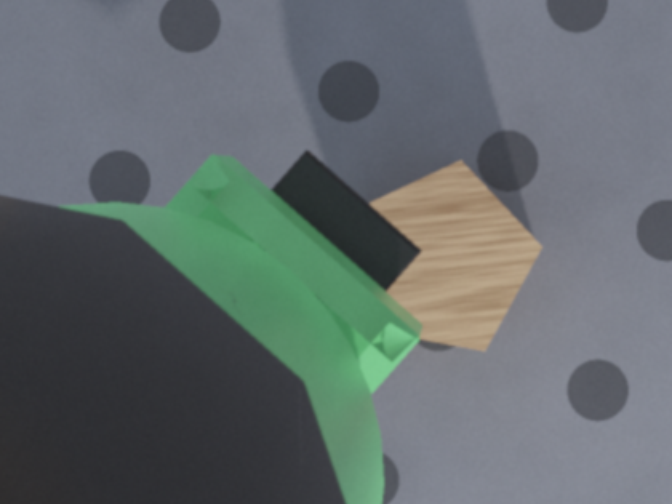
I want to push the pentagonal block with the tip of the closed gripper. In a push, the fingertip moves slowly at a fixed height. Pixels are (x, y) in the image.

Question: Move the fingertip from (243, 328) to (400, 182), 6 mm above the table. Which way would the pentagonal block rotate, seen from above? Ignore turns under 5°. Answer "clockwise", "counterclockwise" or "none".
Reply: clockwise
